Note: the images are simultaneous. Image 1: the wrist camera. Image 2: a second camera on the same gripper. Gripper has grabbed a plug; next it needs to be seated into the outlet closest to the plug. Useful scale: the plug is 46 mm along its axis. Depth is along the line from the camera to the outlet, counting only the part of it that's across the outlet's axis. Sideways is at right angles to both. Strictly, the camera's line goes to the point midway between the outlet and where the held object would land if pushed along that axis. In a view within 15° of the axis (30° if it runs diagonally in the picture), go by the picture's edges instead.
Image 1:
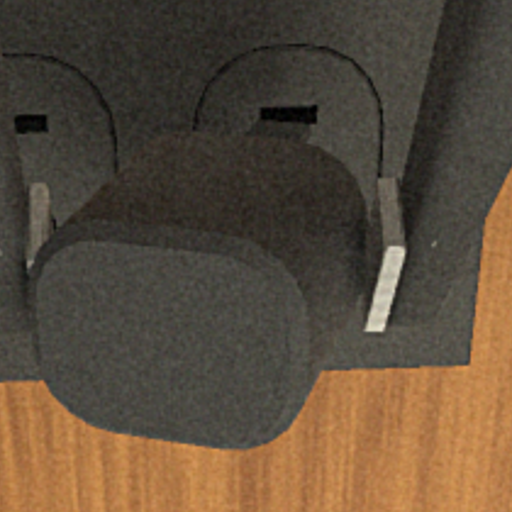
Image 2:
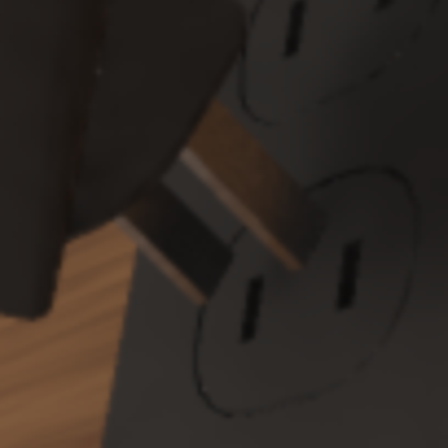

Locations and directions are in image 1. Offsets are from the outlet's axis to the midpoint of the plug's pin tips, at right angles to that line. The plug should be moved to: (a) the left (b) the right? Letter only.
b
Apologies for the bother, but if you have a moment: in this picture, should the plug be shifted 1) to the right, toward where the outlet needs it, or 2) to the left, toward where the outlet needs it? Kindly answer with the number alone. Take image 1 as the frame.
1
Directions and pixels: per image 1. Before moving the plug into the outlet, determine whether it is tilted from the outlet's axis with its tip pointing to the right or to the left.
right
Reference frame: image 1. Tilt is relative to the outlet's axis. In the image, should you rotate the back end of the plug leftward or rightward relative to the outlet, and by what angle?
Rightward, 19°
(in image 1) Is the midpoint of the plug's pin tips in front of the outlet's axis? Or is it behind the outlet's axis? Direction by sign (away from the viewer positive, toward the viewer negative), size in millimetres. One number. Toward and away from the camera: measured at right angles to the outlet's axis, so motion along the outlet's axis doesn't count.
0
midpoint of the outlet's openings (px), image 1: (287, 168)
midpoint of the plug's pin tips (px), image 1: (283, 181)
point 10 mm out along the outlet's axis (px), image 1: (294, 196)
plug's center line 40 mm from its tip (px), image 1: (180, 319)
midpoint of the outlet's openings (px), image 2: (298, 292)
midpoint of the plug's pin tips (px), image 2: (264, 264)
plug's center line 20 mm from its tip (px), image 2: (116, 114)
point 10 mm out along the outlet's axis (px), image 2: (219, 250)
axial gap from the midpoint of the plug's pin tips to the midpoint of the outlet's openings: 5 mm
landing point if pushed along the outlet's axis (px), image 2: (300, 284)
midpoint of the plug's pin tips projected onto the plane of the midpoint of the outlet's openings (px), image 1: (280, 168)
